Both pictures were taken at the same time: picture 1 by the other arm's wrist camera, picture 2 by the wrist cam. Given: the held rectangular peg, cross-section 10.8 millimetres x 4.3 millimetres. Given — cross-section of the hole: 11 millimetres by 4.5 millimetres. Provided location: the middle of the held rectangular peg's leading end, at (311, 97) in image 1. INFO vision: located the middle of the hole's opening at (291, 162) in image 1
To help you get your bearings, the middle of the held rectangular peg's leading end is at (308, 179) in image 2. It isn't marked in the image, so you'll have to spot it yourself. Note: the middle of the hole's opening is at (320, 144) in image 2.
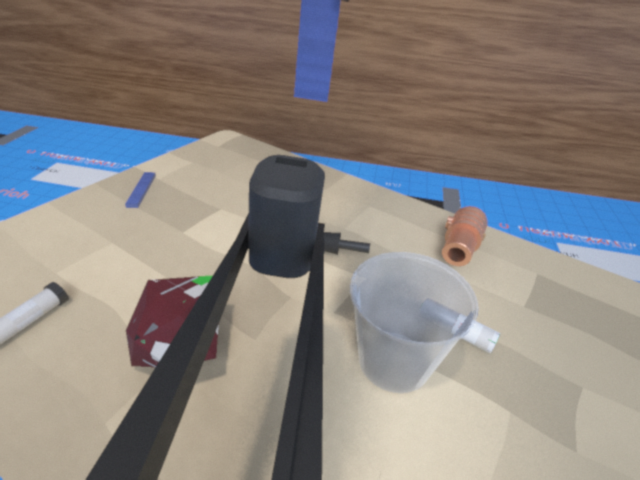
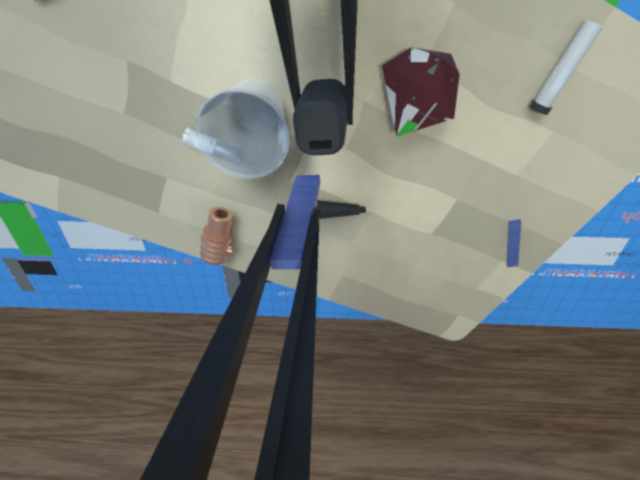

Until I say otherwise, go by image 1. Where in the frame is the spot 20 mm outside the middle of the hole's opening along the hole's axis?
(295, 105)
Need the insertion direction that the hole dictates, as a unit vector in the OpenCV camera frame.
[-0.12, 0.77, 0.63]
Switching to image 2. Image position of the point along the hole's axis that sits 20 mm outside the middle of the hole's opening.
(315, 164)
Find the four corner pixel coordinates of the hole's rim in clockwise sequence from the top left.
(308, 140), (331, 139), (332, 148), (309, 149)
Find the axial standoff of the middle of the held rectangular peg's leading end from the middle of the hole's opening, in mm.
21
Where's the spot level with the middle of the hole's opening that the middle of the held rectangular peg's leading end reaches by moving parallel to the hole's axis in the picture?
(313, 158)
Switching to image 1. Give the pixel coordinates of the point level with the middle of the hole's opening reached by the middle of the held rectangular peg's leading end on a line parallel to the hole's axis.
(305, 154)
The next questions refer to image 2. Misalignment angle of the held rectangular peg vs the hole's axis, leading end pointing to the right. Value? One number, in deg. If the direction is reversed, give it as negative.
0
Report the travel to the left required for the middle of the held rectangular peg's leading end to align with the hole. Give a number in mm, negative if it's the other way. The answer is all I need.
-2
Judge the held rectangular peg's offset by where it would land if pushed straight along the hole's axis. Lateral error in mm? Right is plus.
-2 mm
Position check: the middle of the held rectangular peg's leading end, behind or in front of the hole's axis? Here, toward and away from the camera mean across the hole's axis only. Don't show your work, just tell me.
Behind
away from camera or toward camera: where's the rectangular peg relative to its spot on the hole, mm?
away from camera, 8 mm
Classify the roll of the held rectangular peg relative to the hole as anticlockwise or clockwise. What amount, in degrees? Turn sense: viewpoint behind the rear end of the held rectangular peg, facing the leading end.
0°
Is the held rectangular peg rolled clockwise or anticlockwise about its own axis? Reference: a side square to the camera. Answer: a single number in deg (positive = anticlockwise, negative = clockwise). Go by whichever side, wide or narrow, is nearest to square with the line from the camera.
19
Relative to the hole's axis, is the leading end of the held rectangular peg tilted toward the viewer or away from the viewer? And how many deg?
0°
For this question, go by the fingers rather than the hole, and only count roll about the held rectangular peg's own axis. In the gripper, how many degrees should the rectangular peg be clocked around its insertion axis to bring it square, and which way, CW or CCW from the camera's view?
10° CW
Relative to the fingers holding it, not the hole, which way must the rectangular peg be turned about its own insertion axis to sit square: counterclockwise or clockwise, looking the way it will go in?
Clockwise
